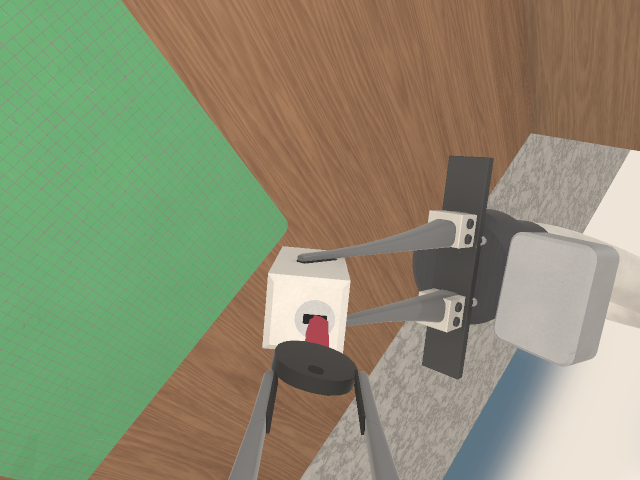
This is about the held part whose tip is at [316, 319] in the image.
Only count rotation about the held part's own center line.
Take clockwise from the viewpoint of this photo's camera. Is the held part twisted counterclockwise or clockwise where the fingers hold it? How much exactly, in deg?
clockwise, 13.5°
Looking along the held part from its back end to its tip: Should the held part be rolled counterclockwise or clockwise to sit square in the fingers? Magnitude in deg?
counterclockwise, 13.5°
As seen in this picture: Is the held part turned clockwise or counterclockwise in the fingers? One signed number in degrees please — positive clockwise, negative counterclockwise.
13.5
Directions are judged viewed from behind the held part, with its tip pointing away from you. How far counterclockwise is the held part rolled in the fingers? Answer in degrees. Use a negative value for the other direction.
-13.5
